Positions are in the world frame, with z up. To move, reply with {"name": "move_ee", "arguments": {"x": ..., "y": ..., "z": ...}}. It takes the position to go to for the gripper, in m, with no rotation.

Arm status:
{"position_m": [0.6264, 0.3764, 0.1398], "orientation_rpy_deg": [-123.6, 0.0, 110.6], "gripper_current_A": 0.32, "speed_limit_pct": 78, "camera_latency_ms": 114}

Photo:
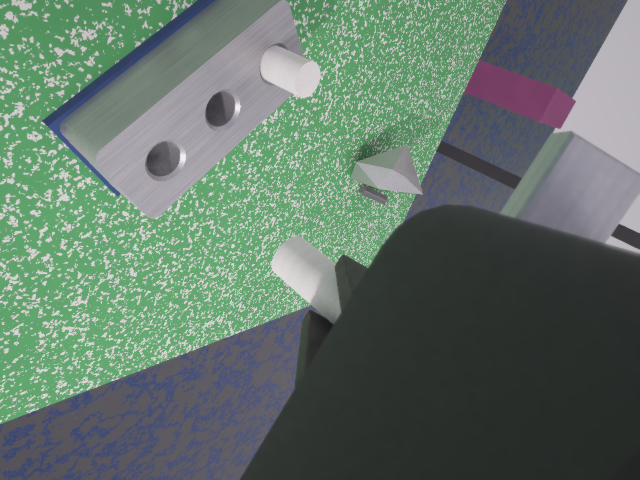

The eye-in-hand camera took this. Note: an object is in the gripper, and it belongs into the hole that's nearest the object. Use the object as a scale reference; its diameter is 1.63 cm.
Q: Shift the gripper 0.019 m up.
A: {"name": "move_ee", "arguments": {"x": 0.6264, "y": 0.3764, "z": 0.1588}}
